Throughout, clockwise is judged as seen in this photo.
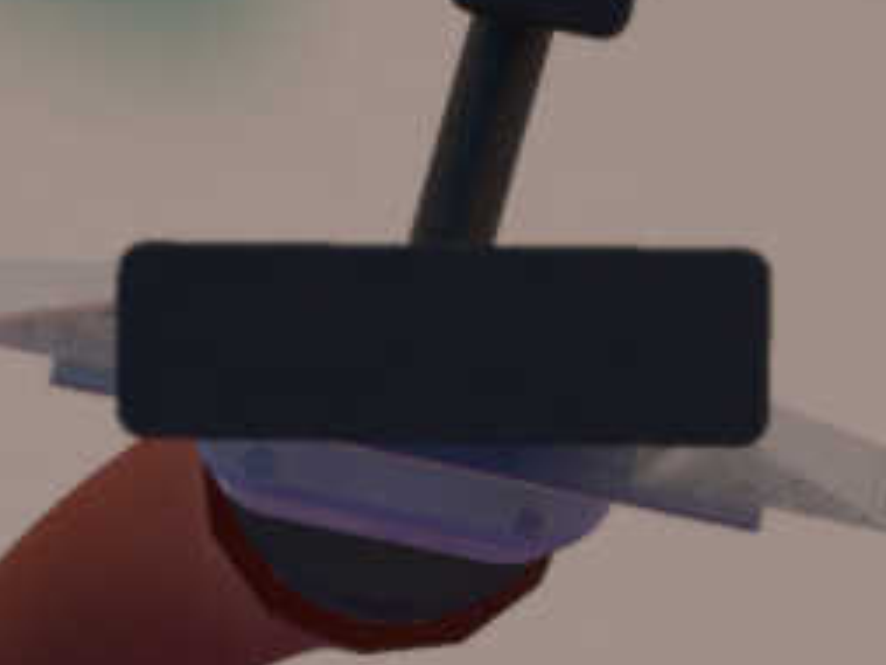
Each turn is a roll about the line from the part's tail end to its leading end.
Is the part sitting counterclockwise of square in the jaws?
yes
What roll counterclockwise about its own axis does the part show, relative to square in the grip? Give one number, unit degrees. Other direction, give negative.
11
